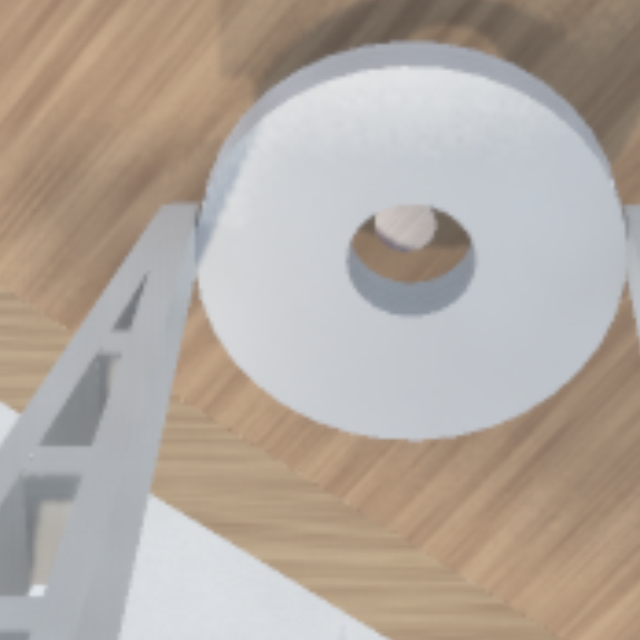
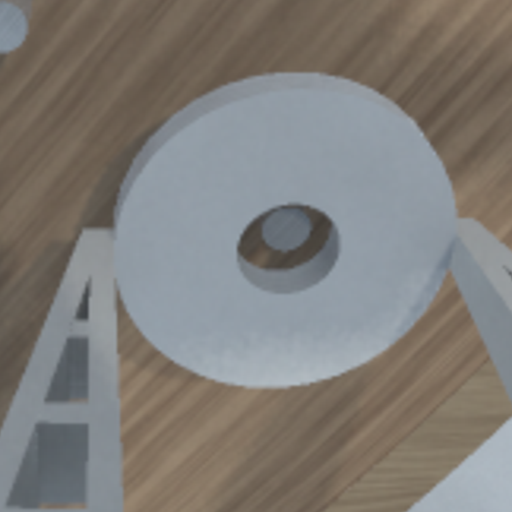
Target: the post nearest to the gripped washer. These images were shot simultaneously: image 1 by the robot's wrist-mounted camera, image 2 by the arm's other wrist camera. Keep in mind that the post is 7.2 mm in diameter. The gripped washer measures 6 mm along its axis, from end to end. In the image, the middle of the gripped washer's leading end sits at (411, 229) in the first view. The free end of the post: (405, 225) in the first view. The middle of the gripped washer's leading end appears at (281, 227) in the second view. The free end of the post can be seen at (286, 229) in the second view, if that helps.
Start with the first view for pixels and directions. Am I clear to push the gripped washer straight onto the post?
Yes. It's lined up and straight, so guide it straight on.

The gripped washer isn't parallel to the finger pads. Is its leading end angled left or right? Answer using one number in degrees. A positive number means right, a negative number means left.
0

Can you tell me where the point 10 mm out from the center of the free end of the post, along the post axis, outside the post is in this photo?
(404, 275)

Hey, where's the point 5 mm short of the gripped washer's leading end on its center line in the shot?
(411, 253)

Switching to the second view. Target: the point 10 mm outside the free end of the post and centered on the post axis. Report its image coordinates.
(298, 265)

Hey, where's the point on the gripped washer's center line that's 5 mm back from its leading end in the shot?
(287, 245)

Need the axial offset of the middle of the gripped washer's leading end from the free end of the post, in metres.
0.0002

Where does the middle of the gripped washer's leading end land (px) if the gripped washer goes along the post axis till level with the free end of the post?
(281, 227)

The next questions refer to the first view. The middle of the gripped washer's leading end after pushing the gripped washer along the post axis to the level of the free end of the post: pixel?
(411, 228)

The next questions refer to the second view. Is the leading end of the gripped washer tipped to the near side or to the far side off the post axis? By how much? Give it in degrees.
0 deg

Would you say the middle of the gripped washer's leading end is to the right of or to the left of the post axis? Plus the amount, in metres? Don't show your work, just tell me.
0.0006 m left
